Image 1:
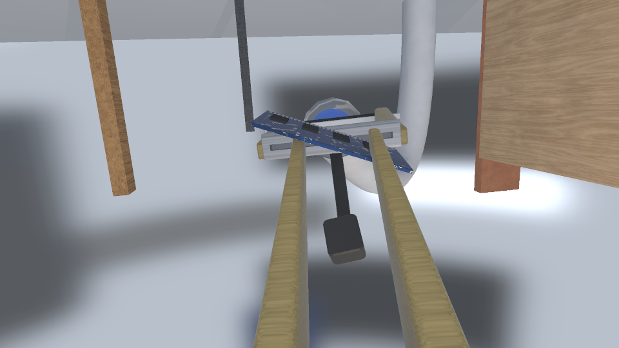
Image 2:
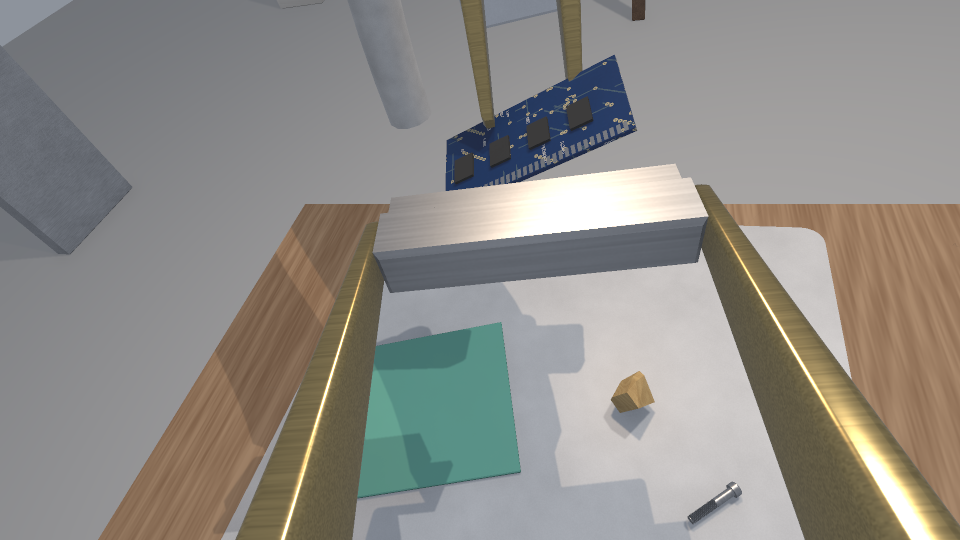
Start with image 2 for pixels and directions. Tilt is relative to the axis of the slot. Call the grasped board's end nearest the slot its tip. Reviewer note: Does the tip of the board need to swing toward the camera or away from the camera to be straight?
The tip needs to swing 7.8° toward the camera.

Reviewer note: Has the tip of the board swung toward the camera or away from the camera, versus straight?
The tip has swung 7.8° away from the camera.

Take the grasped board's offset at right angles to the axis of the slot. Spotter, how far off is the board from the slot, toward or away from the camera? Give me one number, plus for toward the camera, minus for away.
-6 mm

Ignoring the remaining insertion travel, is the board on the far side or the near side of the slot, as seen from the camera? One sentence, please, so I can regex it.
It is on the far side.

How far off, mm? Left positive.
-1 mm

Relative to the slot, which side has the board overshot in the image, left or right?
Right

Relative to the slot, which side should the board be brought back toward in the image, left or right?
Left
